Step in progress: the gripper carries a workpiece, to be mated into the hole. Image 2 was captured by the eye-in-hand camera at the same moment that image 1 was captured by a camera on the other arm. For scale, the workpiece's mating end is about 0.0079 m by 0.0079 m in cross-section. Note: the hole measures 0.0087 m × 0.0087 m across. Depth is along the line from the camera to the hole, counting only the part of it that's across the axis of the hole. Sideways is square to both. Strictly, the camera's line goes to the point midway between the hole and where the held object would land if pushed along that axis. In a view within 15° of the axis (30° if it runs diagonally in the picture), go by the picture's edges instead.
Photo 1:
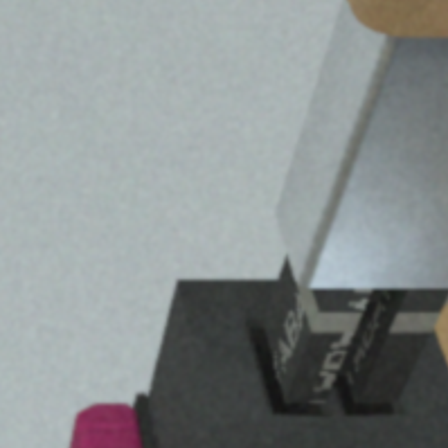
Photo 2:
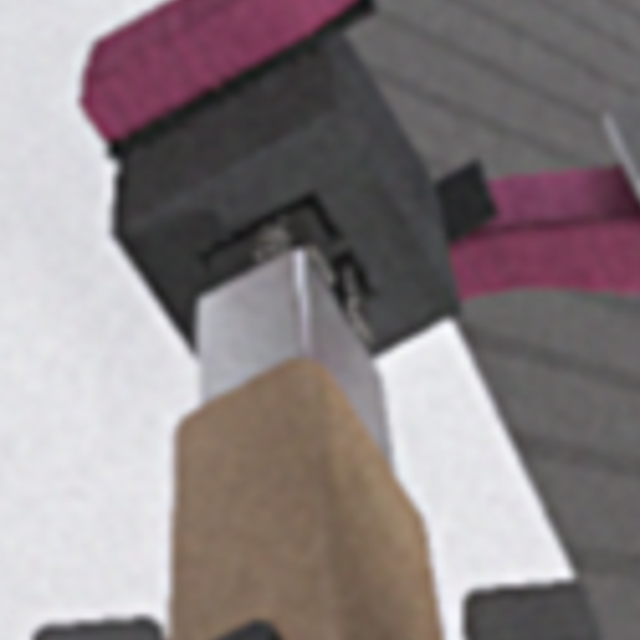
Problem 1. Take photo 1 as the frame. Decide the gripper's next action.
It's lined up and straight, so push it straight in.
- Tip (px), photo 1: (326, 364)
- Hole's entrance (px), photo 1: (322, 365)
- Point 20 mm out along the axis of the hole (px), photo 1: (415, 137)
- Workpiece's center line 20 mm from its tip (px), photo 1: (420, 135)
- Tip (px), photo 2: (286, 271)
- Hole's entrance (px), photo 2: (288, 273)
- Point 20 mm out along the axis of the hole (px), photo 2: (299, 408)
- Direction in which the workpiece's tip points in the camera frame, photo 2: [-0.10, -0.40, 0.91]
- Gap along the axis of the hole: 0.2 mm
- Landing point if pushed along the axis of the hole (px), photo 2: (286, 271)
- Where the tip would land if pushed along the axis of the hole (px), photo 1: (326, 365)
